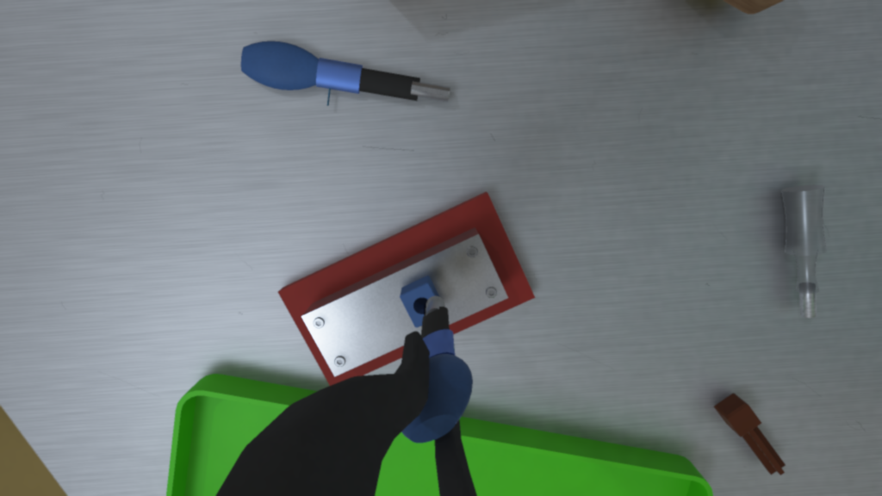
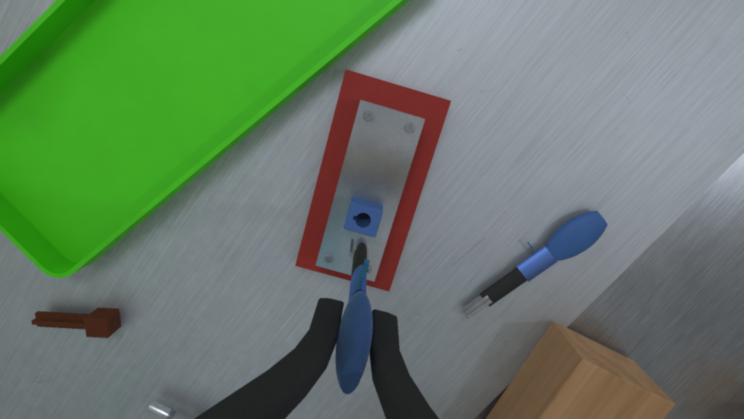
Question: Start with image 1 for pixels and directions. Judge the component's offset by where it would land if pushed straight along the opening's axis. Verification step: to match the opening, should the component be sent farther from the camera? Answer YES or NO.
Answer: YES
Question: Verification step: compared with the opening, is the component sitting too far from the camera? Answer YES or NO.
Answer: NO
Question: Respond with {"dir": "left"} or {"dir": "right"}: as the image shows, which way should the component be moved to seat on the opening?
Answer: {"dir": "left"}
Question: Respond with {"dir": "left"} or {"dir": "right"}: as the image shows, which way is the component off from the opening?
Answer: {"dir": "right"}
